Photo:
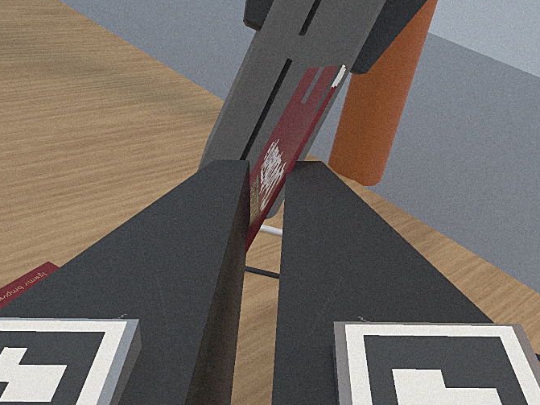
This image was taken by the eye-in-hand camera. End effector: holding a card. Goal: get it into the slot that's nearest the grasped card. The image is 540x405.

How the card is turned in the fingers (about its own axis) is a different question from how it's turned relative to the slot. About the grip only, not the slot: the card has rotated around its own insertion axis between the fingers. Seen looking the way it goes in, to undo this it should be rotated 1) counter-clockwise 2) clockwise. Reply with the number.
1

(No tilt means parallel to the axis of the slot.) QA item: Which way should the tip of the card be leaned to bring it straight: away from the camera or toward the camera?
The tip should be leaned 18° toward the camera.

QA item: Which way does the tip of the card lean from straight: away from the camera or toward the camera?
The tip leans 18° away from the camera.

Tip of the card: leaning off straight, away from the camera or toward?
Away

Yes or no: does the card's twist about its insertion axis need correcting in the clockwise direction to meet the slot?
No

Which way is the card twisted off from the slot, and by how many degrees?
Clockwise, 4°

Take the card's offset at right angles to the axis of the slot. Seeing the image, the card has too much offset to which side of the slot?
The right

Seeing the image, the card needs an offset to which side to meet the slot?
The left

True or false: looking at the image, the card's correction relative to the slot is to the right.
False

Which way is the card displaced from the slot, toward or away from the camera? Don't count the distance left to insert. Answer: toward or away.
toward
